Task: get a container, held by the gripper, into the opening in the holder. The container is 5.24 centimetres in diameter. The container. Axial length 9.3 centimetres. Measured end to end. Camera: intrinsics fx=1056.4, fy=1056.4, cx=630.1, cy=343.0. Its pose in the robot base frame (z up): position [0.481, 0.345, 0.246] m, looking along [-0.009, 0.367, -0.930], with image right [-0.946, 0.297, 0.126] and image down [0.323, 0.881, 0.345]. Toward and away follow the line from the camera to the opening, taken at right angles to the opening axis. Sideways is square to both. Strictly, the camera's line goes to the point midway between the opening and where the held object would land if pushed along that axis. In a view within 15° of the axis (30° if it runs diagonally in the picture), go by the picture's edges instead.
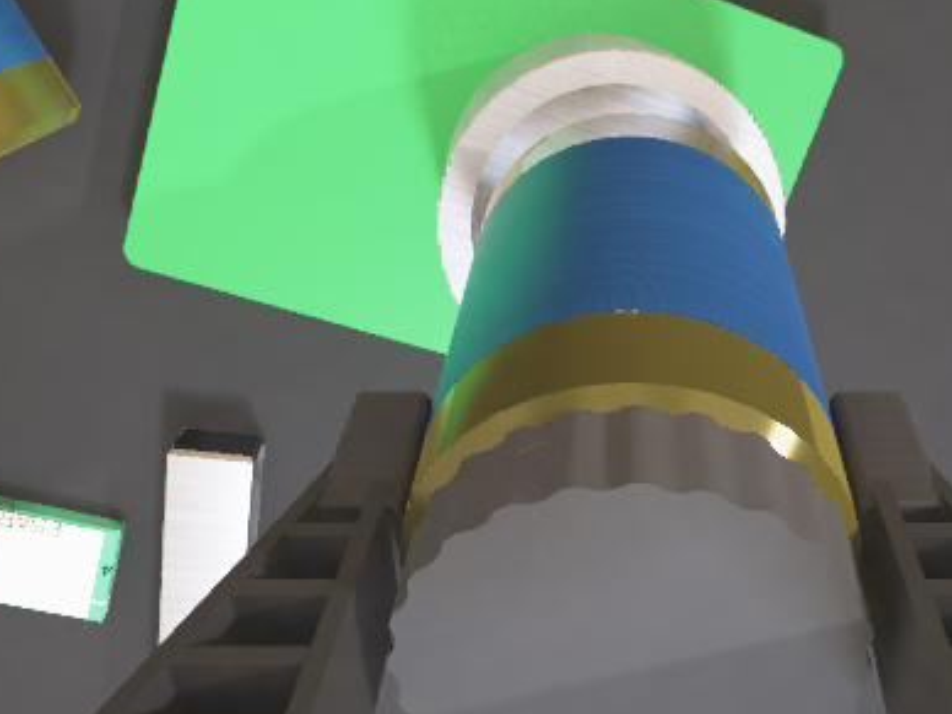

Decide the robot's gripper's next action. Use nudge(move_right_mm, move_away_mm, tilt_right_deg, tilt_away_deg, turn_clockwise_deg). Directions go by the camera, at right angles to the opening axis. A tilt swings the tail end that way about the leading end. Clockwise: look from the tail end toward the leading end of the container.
nudge(-0.9, 0.0, 11, -8, 0)
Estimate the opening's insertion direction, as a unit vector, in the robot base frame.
[0.00, 0.00, -1.00]
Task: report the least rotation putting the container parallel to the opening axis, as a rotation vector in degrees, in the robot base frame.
[9, -10, 0]
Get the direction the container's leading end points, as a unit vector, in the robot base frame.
[-0.18, -0.16, -0.97]
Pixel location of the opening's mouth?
(615, 229)
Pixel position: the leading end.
(630, 251)
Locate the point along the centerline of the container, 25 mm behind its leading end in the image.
(630, 324)
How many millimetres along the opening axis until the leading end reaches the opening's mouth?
17 mm
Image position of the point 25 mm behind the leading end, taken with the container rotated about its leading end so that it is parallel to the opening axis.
(650, 293)
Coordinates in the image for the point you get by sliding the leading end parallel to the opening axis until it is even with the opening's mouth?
(619, 228)
